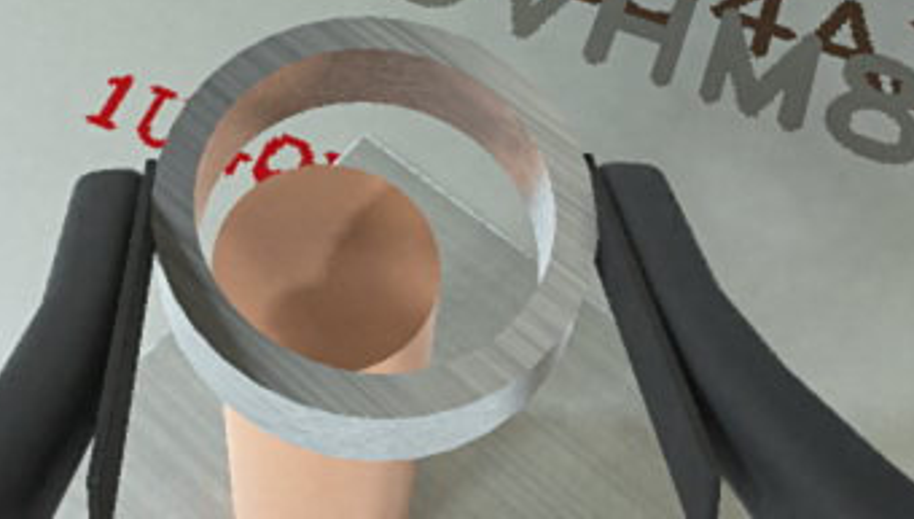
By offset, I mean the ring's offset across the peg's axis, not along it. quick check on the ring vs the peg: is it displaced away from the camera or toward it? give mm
toward the camera, 5.0 mm
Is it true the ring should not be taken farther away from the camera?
No
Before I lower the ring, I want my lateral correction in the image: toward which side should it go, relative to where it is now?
The left.
